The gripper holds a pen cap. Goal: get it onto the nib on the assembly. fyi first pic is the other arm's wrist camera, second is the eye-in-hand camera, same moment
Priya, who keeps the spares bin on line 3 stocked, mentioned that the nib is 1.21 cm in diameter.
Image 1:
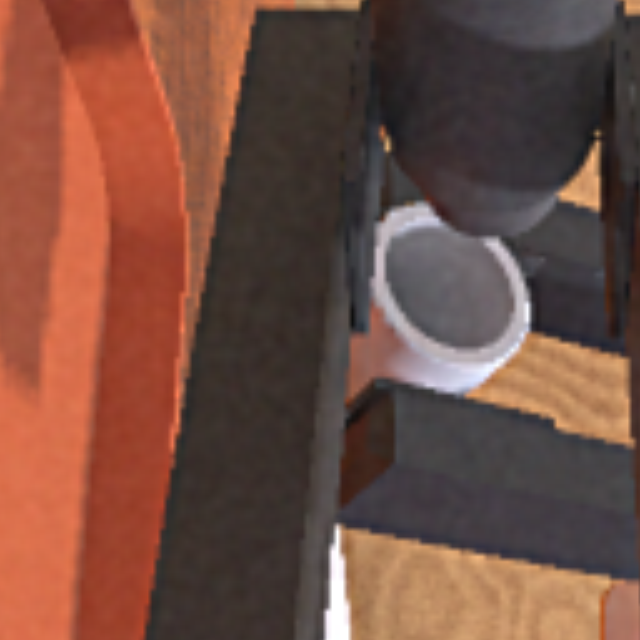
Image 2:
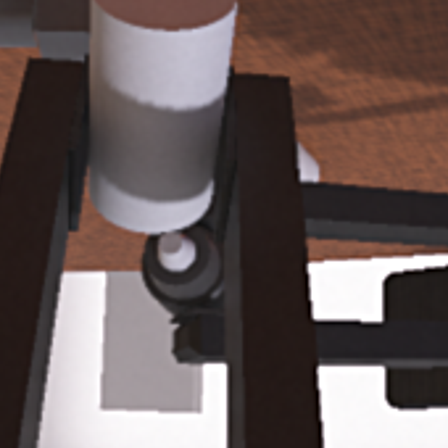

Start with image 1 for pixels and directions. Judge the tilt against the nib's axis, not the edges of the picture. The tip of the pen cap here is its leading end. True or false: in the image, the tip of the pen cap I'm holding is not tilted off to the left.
True
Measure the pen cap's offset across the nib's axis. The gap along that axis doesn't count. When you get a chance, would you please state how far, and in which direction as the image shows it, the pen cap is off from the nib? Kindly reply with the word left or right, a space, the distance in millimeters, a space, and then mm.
left 3.5 mm
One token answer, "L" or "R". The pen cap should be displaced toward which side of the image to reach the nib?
R
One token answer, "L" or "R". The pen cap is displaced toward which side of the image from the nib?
L
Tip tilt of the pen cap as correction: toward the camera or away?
As correction, the tip should be tilted 11.7° toward the camera.
